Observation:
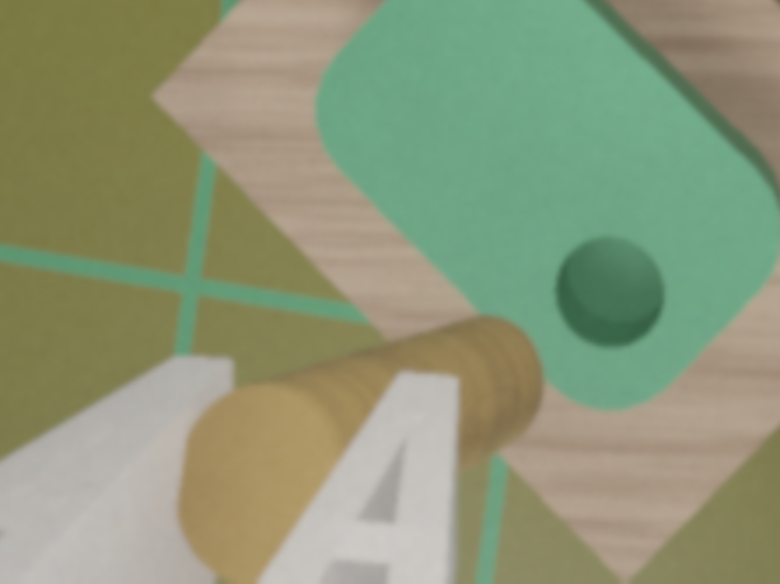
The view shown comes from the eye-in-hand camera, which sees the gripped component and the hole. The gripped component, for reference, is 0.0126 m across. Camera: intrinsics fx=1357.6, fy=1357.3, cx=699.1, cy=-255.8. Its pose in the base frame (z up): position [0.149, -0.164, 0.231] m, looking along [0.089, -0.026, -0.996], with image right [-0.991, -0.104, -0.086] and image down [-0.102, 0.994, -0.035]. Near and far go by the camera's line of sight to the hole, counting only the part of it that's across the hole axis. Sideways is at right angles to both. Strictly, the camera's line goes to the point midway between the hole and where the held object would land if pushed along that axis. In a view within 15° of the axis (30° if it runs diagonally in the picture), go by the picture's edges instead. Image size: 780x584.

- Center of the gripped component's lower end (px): (484,382)
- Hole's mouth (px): (609,292)
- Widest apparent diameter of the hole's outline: 113 px
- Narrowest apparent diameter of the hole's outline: 108 px
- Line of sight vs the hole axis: 21.7 degrees
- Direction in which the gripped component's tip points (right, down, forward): [0.21, 0.28, 0.94]
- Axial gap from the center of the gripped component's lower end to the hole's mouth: 61.1 mm
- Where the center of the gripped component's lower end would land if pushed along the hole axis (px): (586,200)

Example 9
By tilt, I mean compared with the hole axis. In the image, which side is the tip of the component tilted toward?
Right

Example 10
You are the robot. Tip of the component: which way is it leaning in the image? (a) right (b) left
a

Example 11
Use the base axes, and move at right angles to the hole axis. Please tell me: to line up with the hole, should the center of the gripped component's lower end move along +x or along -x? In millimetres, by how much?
-x, 4.8 mm

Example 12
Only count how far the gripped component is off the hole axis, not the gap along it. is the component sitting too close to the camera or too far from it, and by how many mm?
too close to the camera, 10.2 mm

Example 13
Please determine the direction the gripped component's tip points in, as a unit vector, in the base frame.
[-0.16, 0.23, -0.96]

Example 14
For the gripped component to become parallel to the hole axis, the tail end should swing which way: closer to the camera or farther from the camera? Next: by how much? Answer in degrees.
Farther, 9.9 degrees

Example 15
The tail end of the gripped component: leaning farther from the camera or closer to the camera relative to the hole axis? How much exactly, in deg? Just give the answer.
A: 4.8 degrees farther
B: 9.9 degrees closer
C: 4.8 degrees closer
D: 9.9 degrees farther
B

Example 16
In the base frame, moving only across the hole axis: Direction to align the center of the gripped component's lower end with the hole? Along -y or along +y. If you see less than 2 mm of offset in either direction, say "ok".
+y

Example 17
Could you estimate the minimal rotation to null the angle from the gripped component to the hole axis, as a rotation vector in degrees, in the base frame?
[-14, -9, 0]
